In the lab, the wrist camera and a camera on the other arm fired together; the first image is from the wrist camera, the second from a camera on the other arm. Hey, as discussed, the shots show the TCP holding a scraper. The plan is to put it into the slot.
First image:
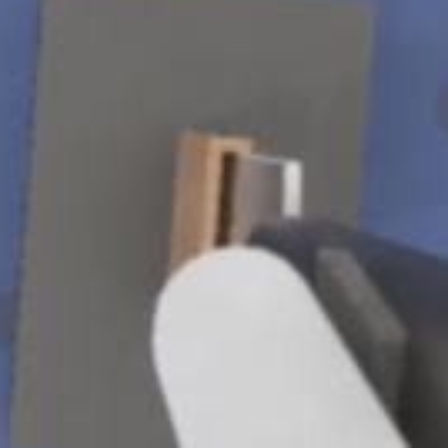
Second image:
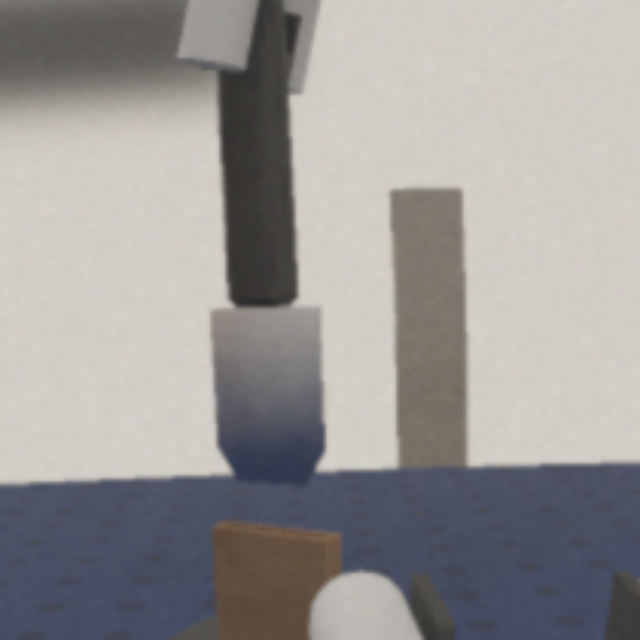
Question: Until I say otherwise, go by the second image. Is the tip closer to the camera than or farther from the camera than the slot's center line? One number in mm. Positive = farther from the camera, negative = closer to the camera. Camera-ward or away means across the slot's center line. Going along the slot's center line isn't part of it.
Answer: 0.4
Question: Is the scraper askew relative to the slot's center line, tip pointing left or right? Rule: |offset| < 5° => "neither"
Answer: neither
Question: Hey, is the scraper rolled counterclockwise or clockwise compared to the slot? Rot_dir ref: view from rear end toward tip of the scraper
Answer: Counterclockwise
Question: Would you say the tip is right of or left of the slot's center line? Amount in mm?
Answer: Left, 0.2 mm
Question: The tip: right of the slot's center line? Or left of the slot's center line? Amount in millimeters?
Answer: Left, 0.2 mm
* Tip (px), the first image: (236, 249)
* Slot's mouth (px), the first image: (222, 245)
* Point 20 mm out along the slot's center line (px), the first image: (244, 258)
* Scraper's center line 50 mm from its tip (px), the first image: (308, 292)
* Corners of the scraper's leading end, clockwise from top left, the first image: (233, 187), (239, 187), (238, 311), (233, 311)
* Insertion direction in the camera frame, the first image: [0.03, -0.04, 1.00]
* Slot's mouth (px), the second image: (274, 529)
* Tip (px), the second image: (271, 483)
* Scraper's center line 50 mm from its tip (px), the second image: (261, 263)
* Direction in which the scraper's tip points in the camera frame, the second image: [0.05, 0.97, 0.25]
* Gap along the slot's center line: 10.9 mm
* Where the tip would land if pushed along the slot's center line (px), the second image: (273, 529)
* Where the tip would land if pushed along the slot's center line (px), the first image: (224, 243)
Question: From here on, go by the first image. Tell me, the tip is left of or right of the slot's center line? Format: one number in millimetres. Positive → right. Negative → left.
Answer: 0.3
